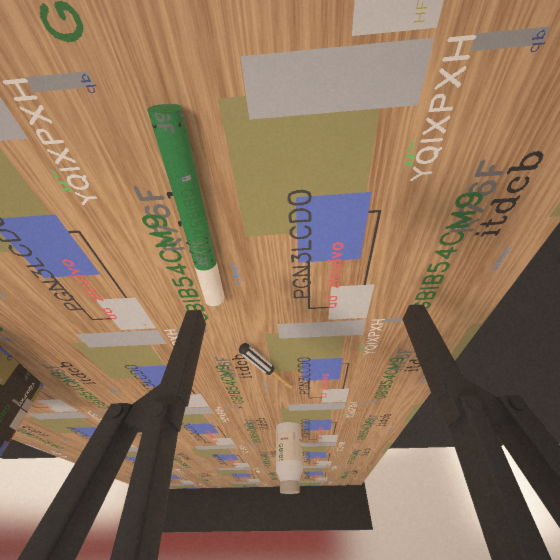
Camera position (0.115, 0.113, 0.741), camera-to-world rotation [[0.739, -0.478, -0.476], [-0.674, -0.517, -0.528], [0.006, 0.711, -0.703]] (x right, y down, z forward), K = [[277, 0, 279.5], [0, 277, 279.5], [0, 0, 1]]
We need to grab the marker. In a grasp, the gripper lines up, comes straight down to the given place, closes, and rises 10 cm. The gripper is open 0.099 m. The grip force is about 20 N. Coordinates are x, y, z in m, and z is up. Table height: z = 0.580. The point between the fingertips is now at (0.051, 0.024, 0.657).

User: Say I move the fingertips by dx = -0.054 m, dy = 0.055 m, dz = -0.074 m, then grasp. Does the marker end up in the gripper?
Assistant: Yes

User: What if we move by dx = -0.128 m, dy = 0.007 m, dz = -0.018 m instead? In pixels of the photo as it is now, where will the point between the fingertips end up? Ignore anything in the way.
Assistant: (161, 363)

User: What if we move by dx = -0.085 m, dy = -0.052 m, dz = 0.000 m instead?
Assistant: (257, 394)

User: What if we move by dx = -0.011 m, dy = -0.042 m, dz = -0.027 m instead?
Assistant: (328, 316)

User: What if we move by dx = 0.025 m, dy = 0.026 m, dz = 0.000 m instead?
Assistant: (312, 259)
